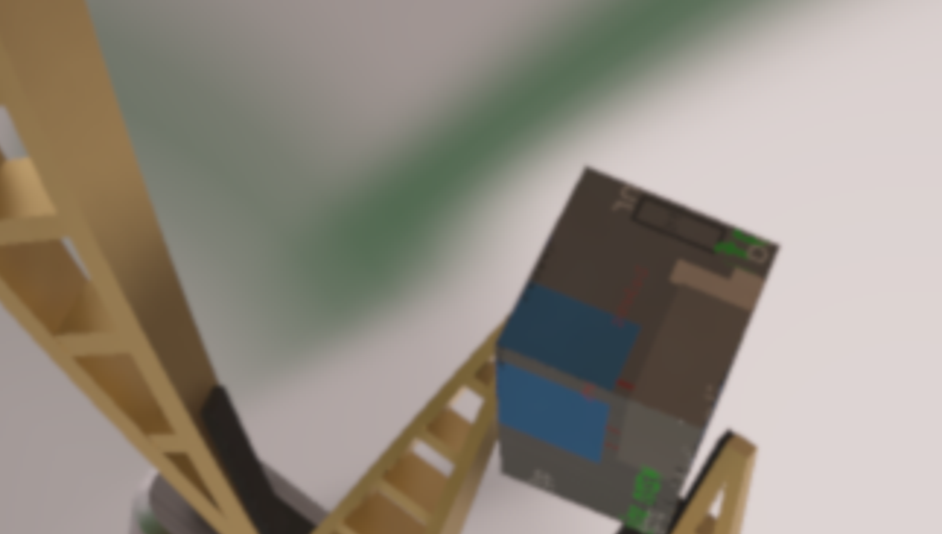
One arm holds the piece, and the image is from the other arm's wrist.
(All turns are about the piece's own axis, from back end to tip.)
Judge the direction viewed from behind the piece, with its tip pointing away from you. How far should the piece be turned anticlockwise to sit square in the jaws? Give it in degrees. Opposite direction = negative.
+13.6

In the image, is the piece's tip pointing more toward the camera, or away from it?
toward

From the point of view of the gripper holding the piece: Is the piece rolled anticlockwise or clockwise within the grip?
clockwise
